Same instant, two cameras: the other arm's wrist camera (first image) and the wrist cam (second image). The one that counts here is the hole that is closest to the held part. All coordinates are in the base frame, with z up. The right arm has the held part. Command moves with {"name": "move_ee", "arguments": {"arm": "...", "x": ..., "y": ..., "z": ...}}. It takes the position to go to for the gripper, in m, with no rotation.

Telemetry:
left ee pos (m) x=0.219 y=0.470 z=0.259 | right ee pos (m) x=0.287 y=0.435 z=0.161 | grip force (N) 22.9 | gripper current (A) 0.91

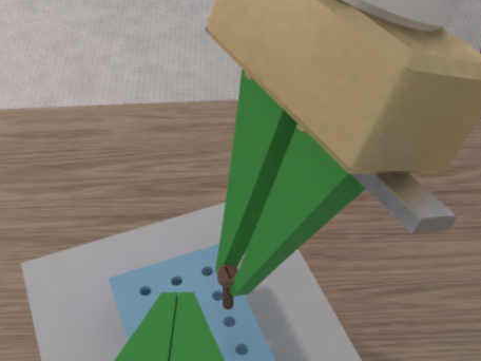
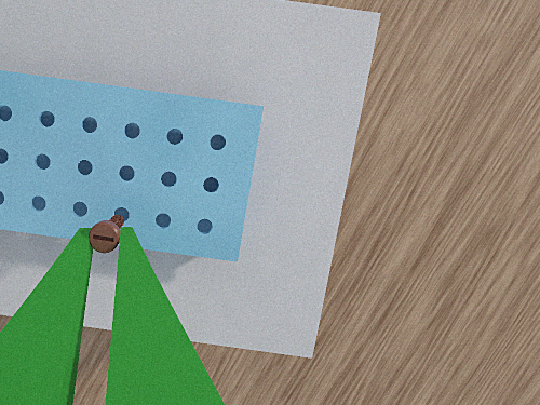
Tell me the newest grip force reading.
22.9 N
